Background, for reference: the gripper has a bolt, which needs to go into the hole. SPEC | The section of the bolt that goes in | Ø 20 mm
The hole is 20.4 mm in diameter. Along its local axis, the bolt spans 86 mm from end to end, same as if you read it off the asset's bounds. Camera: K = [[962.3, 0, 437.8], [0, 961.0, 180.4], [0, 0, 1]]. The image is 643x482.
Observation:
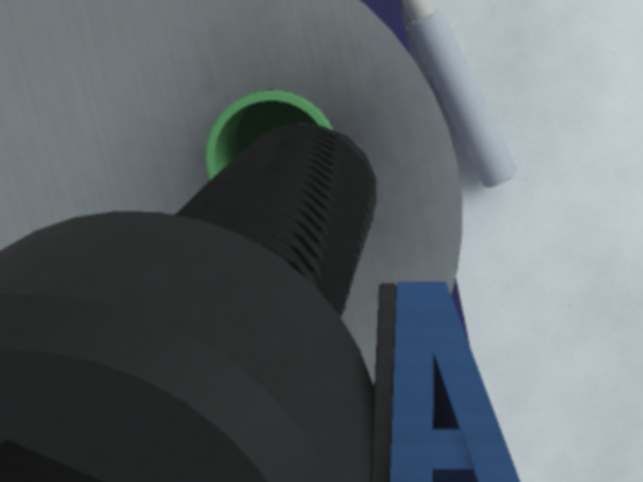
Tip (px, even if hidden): (306,192)
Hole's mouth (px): (272,157)
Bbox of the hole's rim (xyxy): [214, 100, 328, 212]
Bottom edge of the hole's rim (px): (273,212)
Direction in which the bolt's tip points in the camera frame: [0.02, -0.22, 0.97]
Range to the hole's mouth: 17.5 cm
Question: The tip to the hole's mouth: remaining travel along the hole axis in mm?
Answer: Can't tell exactly from nearly end-on: about 37 to 56 mm. A look from the side would help.
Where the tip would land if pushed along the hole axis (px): (309,161)
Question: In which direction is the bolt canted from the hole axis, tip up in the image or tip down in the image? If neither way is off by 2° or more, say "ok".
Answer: Up
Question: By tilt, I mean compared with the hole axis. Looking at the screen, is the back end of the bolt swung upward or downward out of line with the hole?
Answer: downward
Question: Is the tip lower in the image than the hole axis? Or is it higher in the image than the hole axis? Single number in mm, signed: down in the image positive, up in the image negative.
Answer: 1
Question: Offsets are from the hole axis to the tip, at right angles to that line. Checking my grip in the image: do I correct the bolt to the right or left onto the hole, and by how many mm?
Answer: Left, 7 mm
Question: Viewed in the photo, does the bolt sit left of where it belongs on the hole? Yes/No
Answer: No
